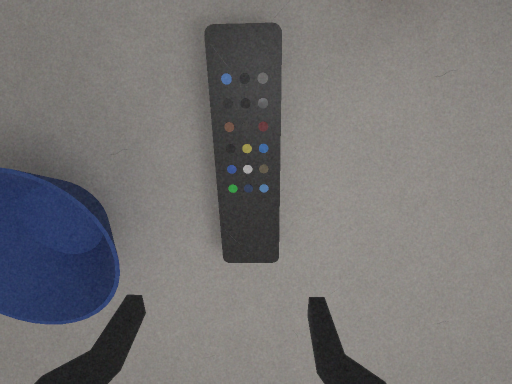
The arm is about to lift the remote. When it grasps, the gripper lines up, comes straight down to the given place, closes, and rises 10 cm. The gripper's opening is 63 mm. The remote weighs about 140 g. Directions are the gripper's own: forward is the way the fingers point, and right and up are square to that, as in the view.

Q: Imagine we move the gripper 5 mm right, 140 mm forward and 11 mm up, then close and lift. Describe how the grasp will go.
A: It's held firmly, and lifts cleanly.
